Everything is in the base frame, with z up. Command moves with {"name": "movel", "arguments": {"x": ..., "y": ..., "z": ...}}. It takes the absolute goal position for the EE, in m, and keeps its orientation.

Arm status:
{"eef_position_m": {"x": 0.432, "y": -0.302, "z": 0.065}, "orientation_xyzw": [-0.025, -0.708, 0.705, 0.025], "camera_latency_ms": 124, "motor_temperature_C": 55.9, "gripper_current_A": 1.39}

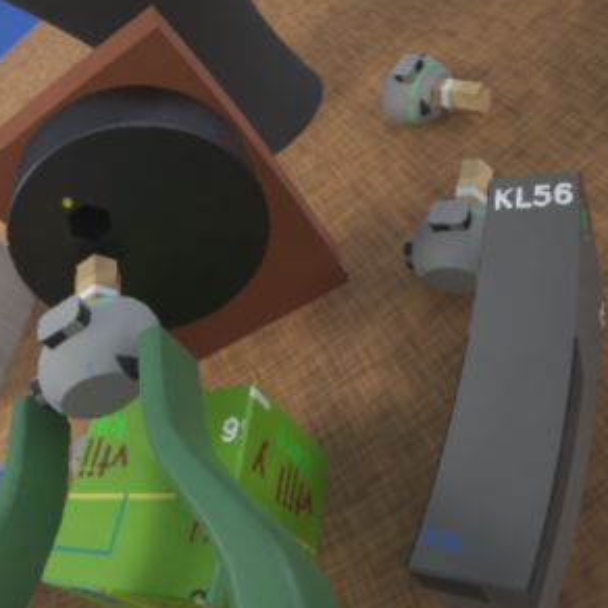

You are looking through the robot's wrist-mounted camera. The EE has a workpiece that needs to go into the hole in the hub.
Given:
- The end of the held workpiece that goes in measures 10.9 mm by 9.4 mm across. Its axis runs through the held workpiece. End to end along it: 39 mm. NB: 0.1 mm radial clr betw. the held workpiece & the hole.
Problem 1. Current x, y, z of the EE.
{"x": 0.432, "y": -0.302, "z": 0.065}
